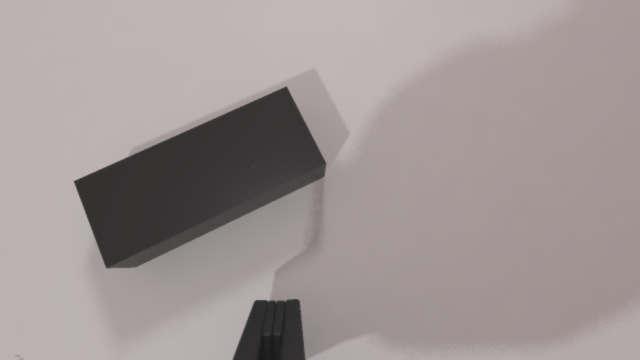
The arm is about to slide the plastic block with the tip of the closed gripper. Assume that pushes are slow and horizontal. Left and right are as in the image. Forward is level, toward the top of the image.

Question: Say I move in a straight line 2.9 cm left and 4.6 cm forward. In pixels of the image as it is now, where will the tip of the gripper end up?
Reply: (187, 172)

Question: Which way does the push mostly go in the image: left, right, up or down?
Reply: up

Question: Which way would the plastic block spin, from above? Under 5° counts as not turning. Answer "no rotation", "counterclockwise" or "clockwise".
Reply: clockwise
